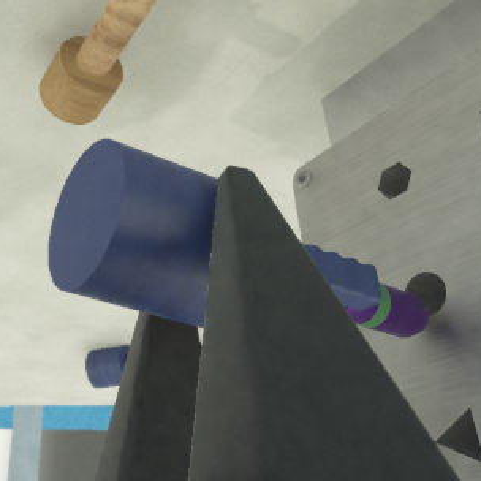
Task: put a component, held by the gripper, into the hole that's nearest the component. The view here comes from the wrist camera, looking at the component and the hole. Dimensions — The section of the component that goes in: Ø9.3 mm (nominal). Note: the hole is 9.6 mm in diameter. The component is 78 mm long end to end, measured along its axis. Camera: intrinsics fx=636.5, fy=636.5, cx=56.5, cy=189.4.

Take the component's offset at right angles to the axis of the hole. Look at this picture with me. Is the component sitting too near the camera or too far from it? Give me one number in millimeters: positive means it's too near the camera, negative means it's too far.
+2.1 mm
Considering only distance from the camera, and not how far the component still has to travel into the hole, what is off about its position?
It is too close to the camera
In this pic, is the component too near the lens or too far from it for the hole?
Too near
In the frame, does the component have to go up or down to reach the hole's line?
It has to go up in the frame.
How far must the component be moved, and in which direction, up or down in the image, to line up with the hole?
5.4 mm up
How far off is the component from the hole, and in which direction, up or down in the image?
5.4 mm down
